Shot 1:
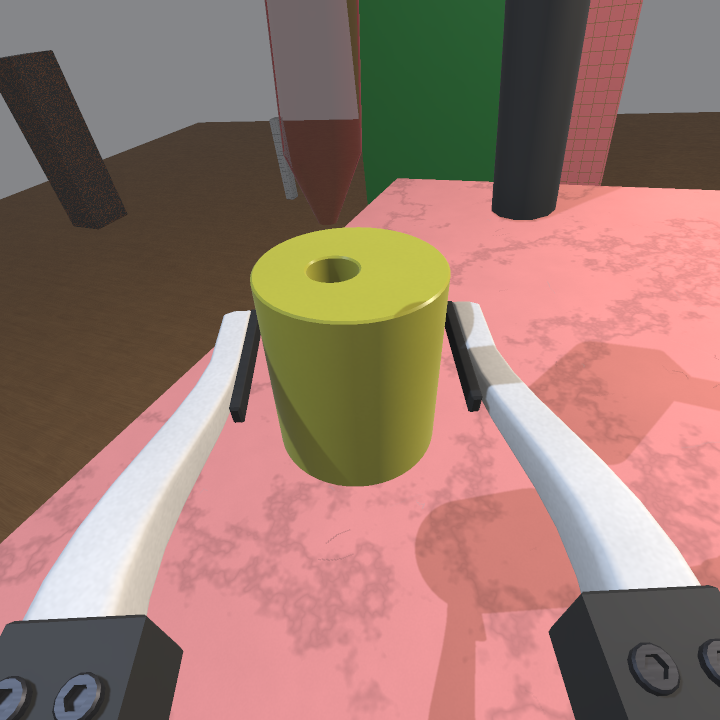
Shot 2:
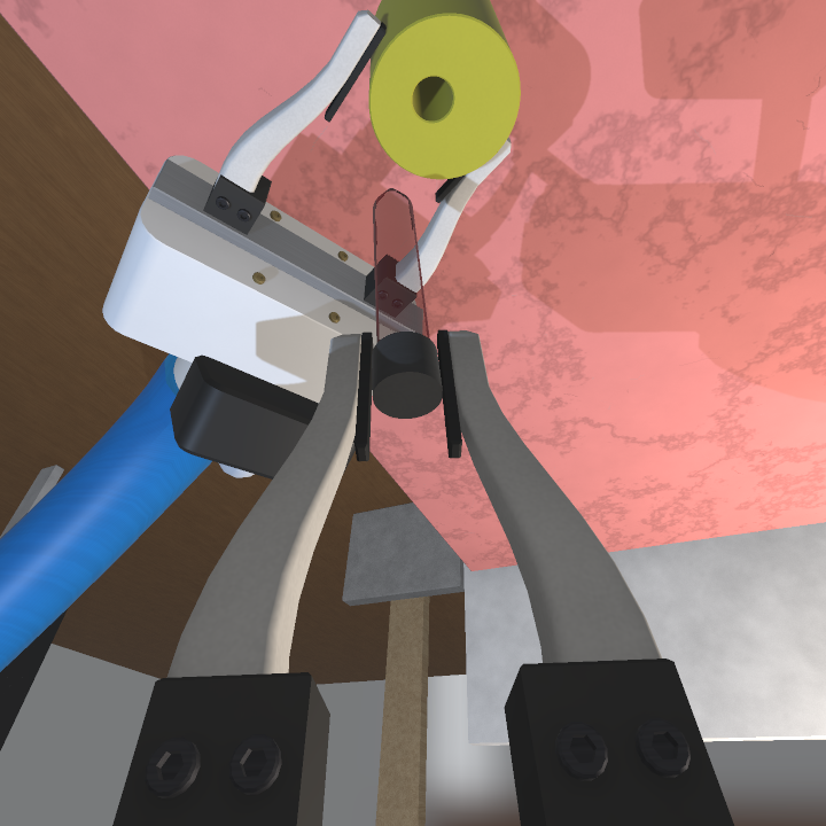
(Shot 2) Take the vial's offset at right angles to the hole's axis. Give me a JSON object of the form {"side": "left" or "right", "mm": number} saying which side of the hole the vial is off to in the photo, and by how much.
{"side": "left", "mm": 13.9}
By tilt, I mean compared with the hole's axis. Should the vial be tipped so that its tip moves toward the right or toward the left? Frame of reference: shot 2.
Its tip should move toward the right.
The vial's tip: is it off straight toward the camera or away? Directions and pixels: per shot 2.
Away, by 2°.
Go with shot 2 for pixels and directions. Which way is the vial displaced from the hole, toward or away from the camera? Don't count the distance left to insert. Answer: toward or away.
away
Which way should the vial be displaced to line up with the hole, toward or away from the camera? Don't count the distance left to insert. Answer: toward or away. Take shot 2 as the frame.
toward
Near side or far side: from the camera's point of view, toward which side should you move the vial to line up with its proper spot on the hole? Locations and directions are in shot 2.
Near side
